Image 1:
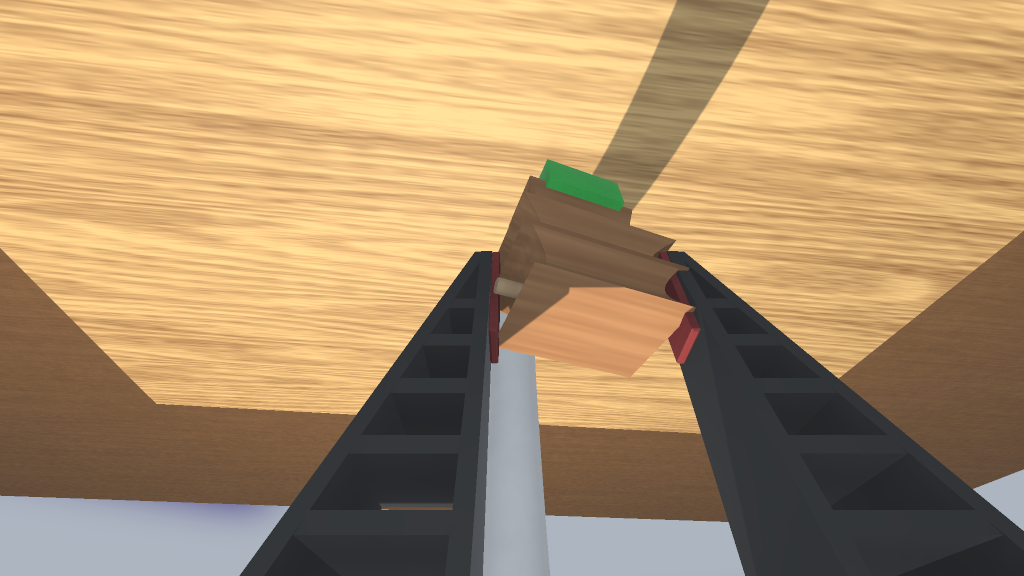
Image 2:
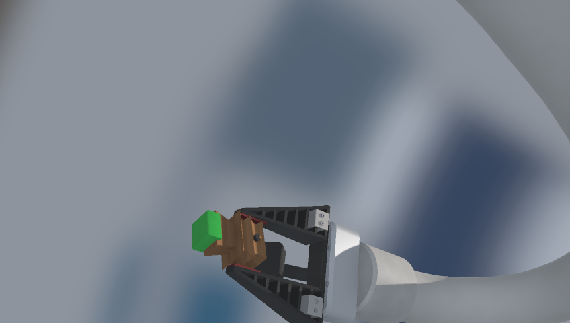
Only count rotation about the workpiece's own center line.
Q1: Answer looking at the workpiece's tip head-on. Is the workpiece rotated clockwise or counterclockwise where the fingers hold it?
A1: Counterclockwise

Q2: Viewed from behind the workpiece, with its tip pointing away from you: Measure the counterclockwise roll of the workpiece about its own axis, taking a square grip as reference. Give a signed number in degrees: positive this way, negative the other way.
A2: -20
